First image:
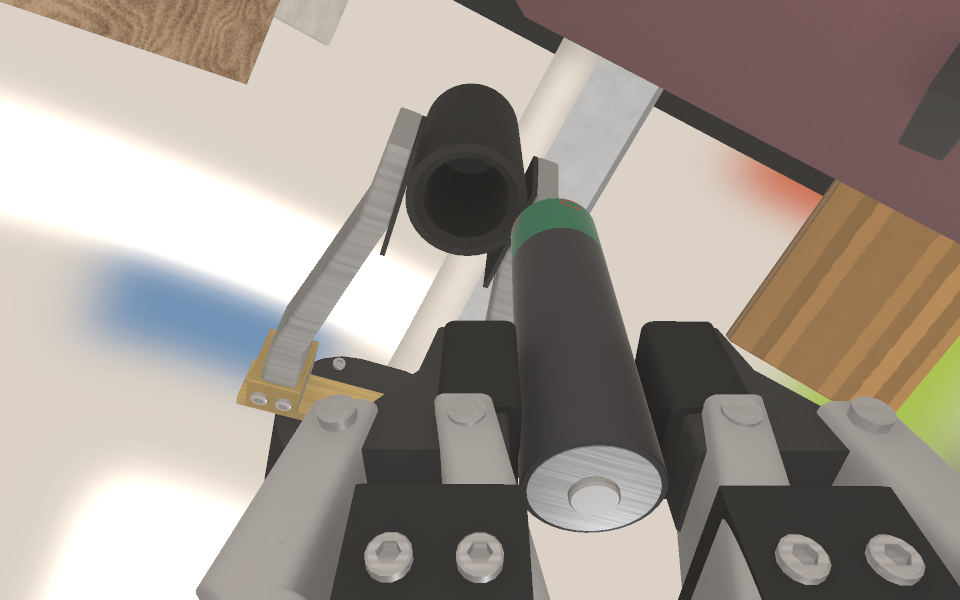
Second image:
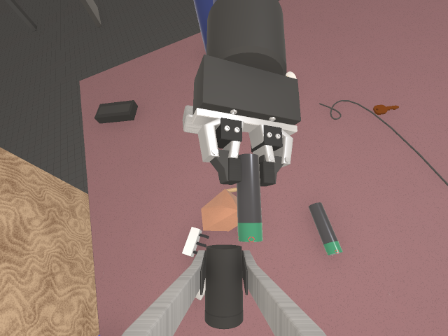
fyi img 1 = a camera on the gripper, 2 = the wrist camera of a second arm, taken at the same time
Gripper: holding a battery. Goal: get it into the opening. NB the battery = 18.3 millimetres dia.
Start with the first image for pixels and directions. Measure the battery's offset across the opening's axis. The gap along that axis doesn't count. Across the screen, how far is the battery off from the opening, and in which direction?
18.2 mm to the right
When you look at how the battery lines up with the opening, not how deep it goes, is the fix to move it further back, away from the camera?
No
